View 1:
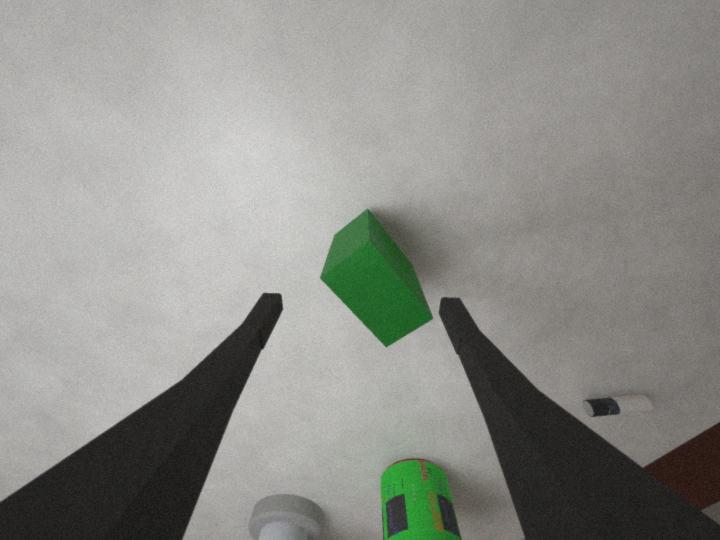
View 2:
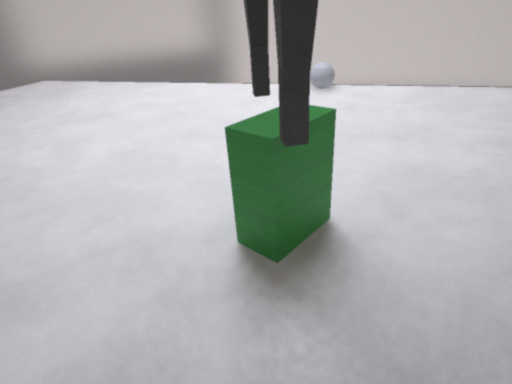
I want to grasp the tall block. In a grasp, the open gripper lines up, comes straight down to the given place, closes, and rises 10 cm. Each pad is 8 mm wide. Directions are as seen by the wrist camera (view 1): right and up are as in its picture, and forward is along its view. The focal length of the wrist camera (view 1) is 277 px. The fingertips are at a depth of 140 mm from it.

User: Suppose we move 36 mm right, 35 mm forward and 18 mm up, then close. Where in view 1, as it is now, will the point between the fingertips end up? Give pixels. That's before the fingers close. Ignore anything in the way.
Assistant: [417, 268]

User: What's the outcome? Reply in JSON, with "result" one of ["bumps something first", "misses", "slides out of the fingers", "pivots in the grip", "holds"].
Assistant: {"result": "bumps something first"}
